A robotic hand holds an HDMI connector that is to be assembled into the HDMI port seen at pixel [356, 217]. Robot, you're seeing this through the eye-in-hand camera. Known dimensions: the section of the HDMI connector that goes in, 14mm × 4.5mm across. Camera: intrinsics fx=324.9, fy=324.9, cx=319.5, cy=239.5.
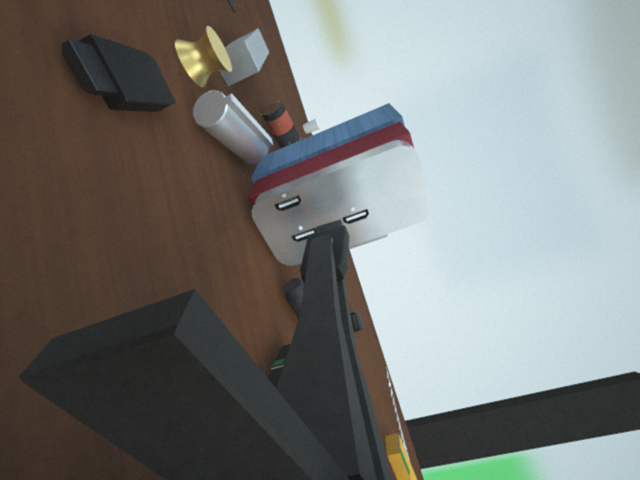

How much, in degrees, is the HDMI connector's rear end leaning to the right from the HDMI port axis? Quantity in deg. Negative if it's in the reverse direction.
-6
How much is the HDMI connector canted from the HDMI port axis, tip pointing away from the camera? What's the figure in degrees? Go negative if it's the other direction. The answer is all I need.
-2
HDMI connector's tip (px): (329, 226)
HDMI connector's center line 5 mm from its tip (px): (329, 231)
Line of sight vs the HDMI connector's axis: 33 degrees
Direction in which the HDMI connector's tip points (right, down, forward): [0.10, -0.57, 0.82]
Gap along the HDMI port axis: 9.3 mm
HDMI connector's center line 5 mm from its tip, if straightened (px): (330, 231)
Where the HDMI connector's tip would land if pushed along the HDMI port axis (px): (329, 217)
